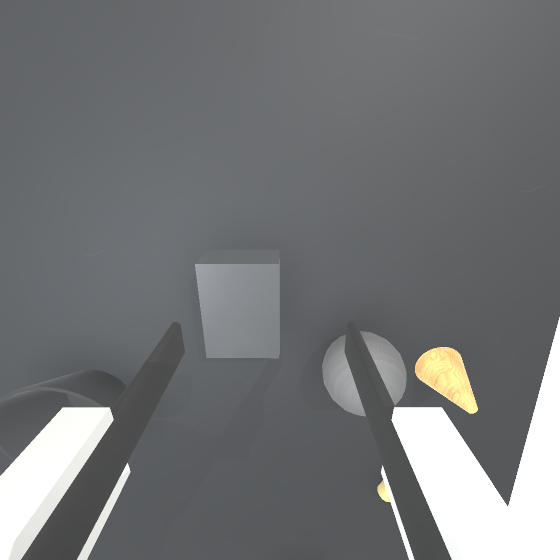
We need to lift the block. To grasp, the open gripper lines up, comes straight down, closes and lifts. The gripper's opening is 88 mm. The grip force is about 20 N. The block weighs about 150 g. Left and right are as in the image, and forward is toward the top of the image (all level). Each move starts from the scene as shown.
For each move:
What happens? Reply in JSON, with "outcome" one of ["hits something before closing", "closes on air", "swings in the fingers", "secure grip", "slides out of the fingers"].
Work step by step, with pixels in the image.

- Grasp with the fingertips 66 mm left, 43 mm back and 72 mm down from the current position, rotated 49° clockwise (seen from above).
Open fingertips: (151, 296) and (229, 363)
Their height above the table: 17 mm
Way in: clear.
The fingers overlap it by 19 mm from their tips.
They meet a corner or a slope.
That's too steep for friction to hold.
Answer: {"outcome": "slides out of the fingers"}

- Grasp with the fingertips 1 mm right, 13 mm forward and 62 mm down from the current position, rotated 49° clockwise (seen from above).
Open fingertips: (227, 229) and (308, 312)
Their height above the table: 27 mm
Way in: clear.
The fingers overlap it by 9 mm from their tips.
They meet a corner or a slope.
That's too steep for friction to hold.
Answer: {"outcome": "slides out of the fingers"}

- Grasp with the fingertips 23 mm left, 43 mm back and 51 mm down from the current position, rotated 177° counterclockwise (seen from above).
Open fingertips: (182, 343) and (296, 348)
Their height above the table: 39 mm
Way in: clear.
Between the pads: nothing. They close 3 mm short of it.
Answer: {"outcome": "closes on air"}

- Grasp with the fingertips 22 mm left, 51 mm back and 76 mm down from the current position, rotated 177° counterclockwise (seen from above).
Open fingertips: (195, 335) and (296, 338)
Their height above the table: 14 mm
Way in: clear.
The fingers overlap it by 22 mm from their tips.
Width at the pads: 58 mm
Once gripped, the pads press on it head-on.
Weight: about 150 g
Center of mass: (243, 303), 36 mm horizontally from the middle of where it's gripped
The pads can hold that.
Answer: {"outcome": "secure grip"}

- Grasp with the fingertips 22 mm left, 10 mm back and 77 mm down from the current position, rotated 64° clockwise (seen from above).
Open fingertips: (215, 247) and (268, 334)
Their height above the table: 13 mm
Way in: a finger hits the block at (258, 357).
Answer: {"outcome": "hits something before closing"}

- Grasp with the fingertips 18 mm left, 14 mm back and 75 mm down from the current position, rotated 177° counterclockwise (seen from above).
Open fingertips: (194, 296) and (302, 300)
Their height above the table: 15 mm
Way in: clear.
The fingers overlap it by 22 mm from their tips.
Width at the pads: 58 mm
Once gripped, the pads press on it head-on.
Weight: about 150 g
Center of mass: (243, 303), 3 mm horizontally from the middle of where it's gripped
The pads can hold that.
Answer: {"outcome": "secure grip"}

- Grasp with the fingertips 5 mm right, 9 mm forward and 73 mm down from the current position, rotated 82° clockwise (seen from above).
Open fingertips: (267, 217) and (284, 322)
Their height above the table: 17 mm
Way in: a finger hits the block at (273, 339).
Answer: {"outcome": "hits something before closing"}
